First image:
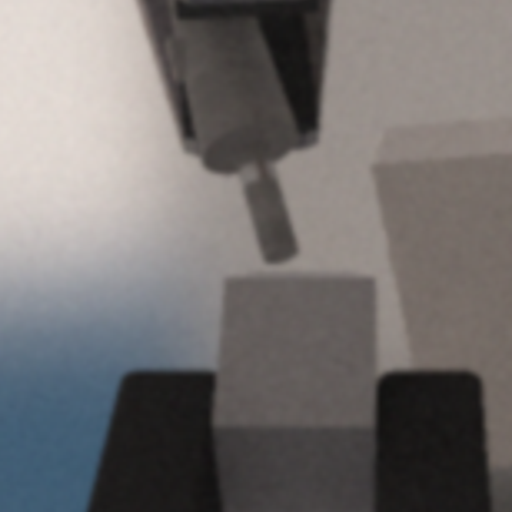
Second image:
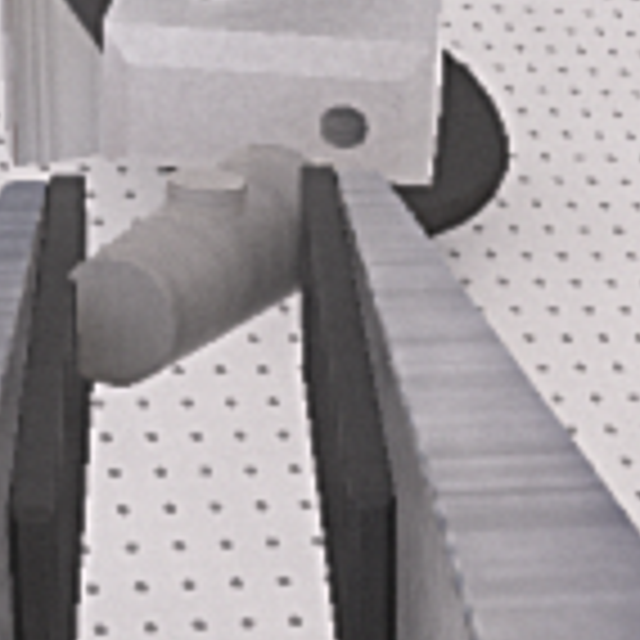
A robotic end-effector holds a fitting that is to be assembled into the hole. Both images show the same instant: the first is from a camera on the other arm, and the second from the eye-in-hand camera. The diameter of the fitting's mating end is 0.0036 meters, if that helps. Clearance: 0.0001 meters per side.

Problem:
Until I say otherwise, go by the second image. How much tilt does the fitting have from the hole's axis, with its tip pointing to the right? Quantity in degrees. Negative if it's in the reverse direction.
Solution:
16
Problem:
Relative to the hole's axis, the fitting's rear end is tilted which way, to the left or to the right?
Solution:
left
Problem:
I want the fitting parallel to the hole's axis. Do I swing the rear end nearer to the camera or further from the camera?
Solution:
further
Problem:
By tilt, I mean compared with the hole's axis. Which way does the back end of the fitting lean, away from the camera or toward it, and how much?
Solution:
Toward the camera, 16 degrees.
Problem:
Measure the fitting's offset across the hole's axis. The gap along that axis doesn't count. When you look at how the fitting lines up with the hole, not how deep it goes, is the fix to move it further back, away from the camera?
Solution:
Yes
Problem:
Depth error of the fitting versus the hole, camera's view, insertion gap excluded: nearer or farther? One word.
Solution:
nearer
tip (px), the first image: (281, 256)
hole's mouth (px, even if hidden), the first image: (312, 382)
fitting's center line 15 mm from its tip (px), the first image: (242, 121)
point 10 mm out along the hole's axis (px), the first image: (316, 290)
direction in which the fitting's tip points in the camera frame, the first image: [0.29, 0.80, -0.53]
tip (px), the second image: (325, 182)
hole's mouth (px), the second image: (343, 127)
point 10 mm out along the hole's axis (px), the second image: (330, 195)
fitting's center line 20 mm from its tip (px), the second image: (222, 250)
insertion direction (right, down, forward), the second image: [0.11, -0.42, 0.90]
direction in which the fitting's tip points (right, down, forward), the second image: [0.33, -0.11, 0.94]
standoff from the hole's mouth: 14.0 mm
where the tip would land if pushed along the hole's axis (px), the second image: (344, 87)
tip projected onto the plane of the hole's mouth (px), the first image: (273, 382)
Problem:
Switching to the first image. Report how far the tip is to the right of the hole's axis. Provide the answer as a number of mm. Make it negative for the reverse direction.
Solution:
-3.5
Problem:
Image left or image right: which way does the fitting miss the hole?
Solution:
Image left
